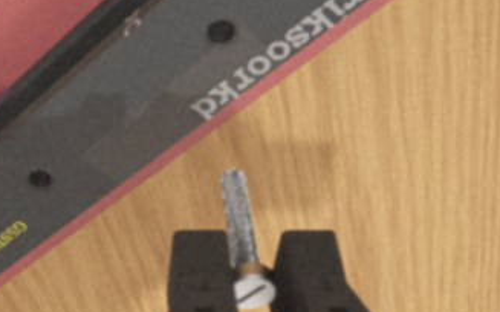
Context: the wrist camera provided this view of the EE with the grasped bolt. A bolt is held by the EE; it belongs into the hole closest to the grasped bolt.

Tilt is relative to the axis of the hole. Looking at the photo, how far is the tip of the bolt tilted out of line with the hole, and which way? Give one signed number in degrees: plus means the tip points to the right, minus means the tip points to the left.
-3°
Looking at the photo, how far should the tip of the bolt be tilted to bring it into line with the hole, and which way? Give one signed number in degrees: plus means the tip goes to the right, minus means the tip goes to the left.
3°
